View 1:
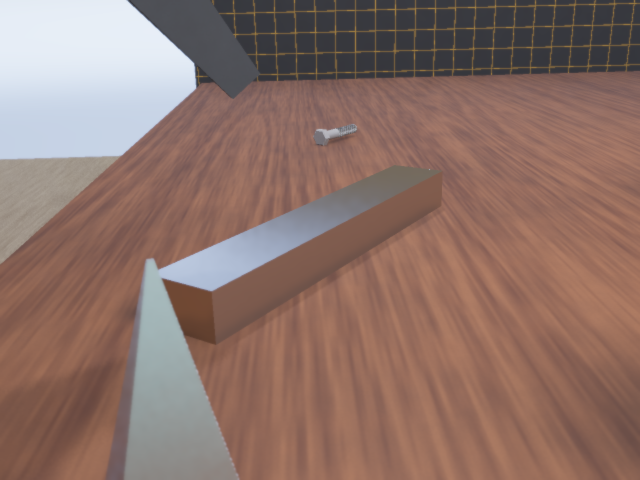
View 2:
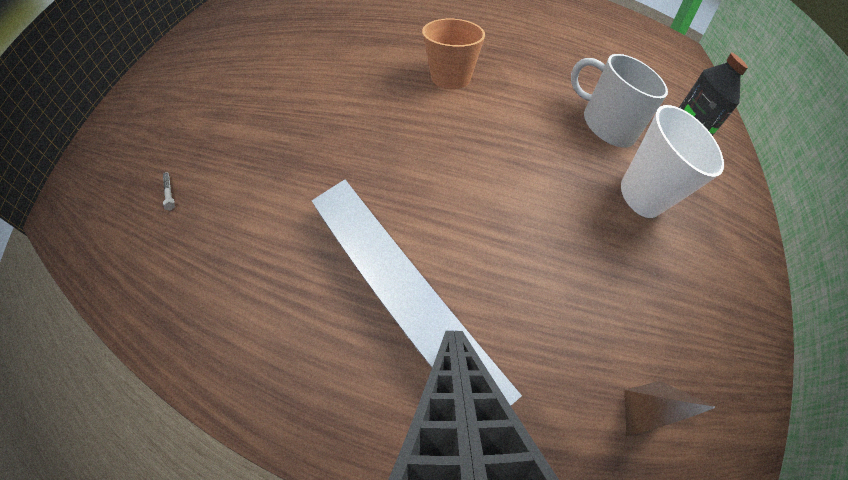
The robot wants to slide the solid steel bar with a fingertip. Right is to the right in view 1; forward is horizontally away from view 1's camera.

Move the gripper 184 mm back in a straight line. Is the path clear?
Yes.
